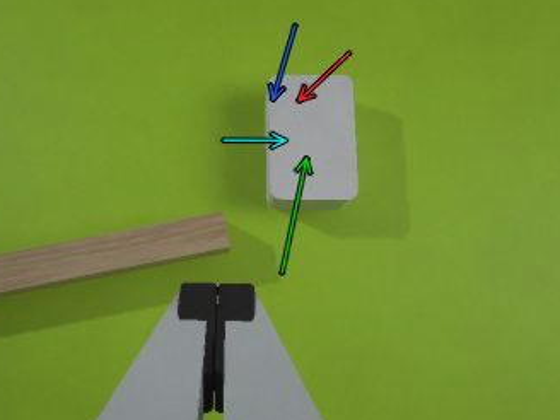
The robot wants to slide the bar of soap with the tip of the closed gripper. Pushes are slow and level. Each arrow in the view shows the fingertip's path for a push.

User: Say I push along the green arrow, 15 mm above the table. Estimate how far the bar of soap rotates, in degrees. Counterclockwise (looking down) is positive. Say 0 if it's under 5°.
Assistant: 0
